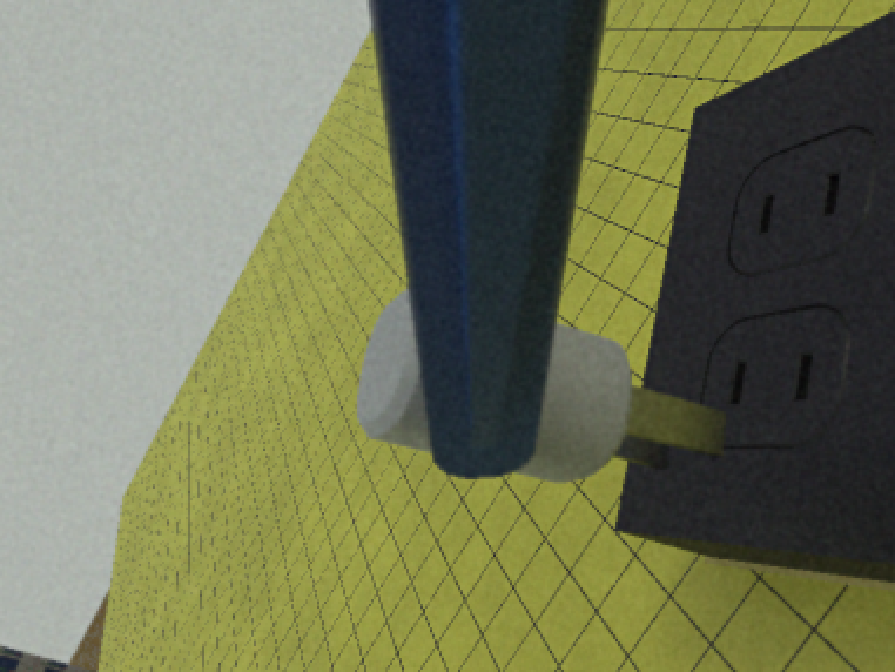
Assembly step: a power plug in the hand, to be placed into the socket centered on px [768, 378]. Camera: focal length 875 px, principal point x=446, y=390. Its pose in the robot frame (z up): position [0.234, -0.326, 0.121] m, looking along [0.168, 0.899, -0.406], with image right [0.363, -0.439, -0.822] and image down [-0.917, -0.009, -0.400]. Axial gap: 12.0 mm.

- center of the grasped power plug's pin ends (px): x=694, y=442
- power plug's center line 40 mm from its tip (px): x=442, y=374
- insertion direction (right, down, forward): [0.86, 0.29, 0.43]
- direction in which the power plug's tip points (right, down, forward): [0.91, 0.24, 0.33]
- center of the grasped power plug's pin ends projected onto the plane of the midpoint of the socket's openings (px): x=752, y=463
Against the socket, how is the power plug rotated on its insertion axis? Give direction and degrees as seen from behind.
Anticlockwise 7°
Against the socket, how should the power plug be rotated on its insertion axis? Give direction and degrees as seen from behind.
Clockwise 7°
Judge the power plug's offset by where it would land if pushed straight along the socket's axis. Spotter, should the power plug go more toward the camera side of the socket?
No
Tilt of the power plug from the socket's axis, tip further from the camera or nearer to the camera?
nearer
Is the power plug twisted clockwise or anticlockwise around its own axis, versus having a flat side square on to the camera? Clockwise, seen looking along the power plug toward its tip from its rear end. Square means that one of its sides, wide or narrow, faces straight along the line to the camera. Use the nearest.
anticlockwise
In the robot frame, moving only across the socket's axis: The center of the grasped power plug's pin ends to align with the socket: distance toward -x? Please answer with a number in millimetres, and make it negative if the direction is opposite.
-13
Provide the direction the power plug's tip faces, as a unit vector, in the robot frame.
[0.16, -0.11, -0.98]
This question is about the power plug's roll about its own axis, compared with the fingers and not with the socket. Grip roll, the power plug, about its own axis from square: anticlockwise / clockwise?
clockwise
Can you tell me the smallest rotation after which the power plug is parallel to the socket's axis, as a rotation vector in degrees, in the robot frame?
[7, 3, 1]
